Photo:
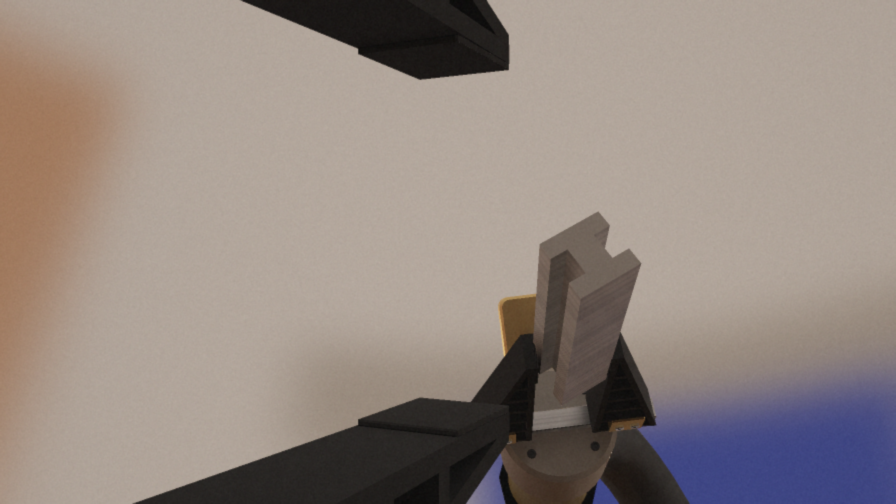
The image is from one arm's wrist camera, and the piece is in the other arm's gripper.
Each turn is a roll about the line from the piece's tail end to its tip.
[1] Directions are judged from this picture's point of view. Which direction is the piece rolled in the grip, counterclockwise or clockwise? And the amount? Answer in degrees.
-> counterclockwise, 25 deg
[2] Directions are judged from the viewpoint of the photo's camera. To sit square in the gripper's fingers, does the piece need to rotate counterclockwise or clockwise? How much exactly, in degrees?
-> clockwise, 25 deg
